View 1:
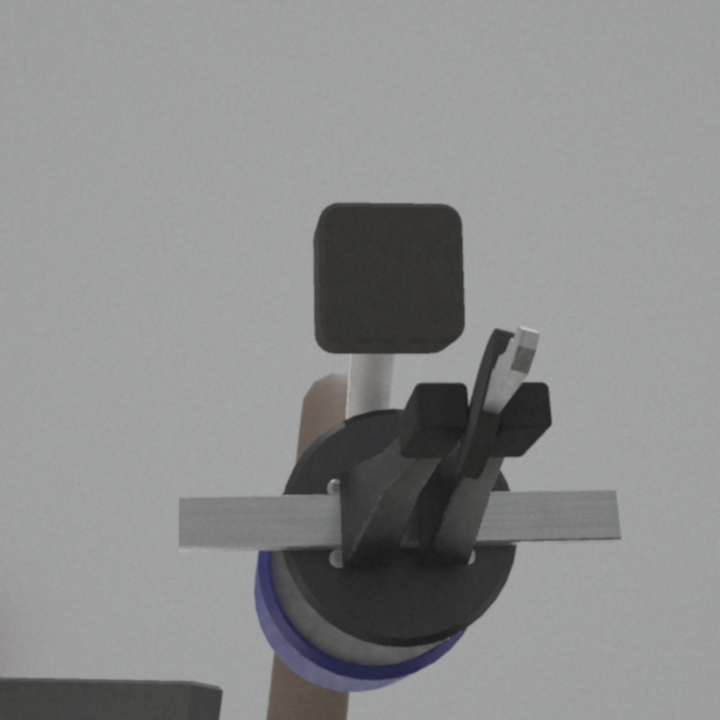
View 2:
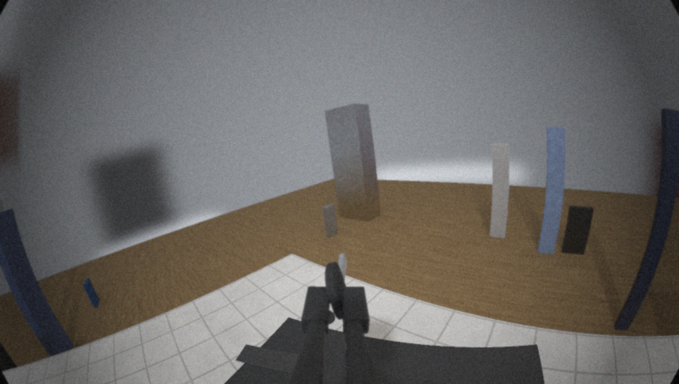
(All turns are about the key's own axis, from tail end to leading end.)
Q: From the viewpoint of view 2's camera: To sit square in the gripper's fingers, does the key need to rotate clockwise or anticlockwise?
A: Clockwise
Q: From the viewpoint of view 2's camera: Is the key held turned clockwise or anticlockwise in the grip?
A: Anticlockwise
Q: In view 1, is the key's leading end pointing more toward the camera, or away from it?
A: Toward
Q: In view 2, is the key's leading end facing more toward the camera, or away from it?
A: Away
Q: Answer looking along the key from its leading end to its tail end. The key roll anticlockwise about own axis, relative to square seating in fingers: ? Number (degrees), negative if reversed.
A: -16
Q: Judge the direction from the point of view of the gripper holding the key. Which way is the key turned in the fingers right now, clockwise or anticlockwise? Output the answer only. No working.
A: Anticlockwise
